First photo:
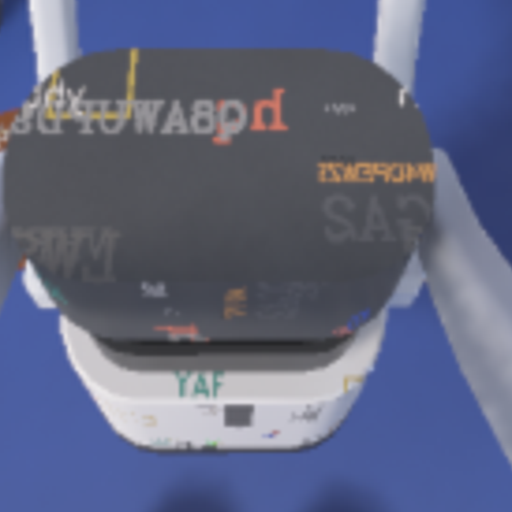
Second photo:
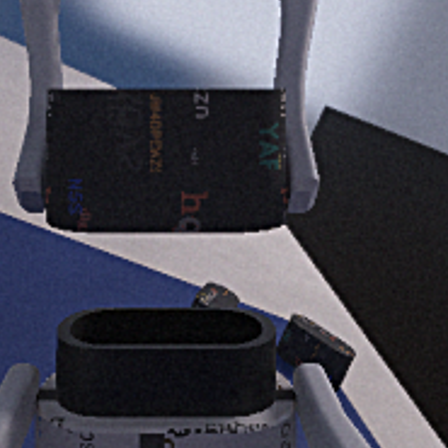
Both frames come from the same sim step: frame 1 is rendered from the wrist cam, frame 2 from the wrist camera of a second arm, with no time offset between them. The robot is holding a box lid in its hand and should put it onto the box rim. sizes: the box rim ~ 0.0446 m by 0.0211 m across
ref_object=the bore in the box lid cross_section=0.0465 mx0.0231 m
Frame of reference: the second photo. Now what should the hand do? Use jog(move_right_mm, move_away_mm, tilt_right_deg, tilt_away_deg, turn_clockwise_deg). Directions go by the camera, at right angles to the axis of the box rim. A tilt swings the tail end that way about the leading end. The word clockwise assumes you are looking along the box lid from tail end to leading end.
jog(0.0, 0.0, 0, 0, 0)
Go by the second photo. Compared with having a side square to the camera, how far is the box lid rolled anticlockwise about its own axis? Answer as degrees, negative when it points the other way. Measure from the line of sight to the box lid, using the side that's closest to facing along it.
-1
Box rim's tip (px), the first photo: (223, 272)
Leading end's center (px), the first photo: (222, 228)
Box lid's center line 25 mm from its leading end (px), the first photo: (219, 161)
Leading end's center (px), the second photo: (166, 218)
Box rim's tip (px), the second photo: (166, 325)
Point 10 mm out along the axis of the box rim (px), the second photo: (166, 276)
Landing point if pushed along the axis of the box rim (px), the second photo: (166, 325)
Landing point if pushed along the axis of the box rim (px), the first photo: (223, 272)
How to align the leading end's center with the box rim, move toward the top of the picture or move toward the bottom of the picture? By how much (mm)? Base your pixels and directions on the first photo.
0.0 mm
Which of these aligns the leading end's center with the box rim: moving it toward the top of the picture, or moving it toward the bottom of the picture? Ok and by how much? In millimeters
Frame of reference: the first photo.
0.0 mm
